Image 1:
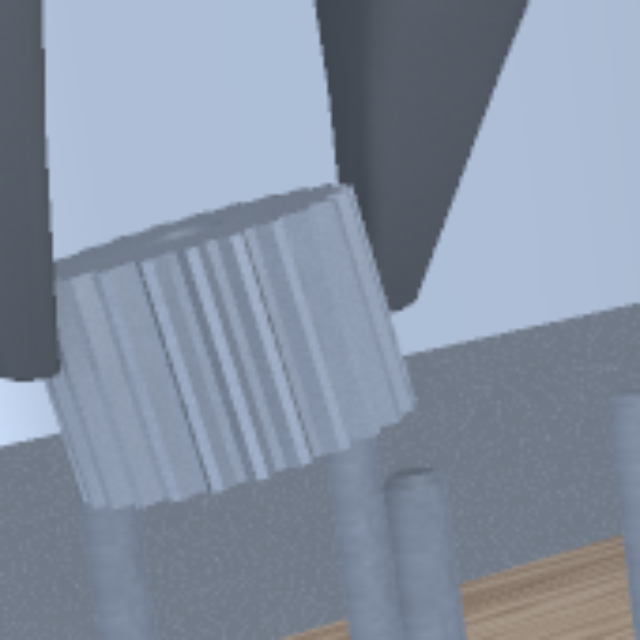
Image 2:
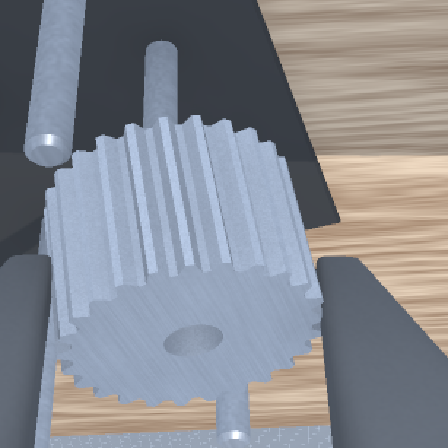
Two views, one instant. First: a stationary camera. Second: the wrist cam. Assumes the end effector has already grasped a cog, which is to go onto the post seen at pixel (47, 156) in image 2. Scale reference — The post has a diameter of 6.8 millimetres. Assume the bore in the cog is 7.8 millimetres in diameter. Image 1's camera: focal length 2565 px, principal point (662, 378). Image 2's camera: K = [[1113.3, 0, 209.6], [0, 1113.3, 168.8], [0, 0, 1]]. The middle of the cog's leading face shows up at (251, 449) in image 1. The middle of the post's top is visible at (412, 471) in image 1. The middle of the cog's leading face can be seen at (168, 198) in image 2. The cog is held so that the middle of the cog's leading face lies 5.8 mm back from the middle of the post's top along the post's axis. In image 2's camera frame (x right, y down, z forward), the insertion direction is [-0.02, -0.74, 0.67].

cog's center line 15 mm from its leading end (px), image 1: (208, 311)
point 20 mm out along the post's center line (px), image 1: (388, 287)
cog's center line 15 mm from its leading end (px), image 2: (183, 286)
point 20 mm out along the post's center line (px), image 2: (34, 267)
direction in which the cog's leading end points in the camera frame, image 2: [-0.16, -0.77, 0.62]
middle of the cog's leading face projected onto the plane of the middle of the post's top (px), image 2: (168, 168)
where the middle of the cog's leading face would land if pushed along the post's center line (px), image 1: (258, 504)
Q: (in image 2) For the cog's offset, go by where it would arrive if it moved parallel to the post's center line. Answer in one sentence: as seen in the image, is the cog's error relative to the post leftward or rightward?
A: Its error is rightward.
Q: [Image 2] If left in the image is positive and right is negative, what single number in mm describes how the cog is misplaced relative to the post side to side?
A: -18 mm
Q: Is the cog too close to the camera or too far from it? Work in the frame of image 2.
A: Too far
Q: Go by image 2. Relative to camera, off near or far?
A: Far
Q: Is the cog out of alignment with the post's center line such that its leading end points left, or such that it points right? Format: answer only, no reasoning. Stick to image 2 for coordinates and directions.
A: left
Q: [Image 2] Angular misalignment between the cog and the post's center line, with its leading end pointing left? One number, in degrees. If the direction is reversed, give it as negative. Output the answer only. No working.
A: +8.8
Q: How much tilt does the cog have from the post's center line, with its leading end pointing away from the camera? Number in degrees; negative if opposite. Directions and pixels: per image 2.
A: -2.6
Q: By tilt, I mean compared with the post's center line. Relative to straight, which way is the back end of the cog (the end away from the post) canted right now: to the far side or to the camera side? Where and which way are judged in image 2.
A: Far side
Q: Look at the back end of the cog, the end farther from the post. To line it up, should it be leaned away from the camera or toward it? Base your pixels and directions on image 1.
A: Away
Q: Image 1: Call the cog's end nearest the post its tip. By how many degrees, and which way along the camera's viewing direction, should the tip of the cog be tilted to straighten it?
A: 1.5° toward the camera
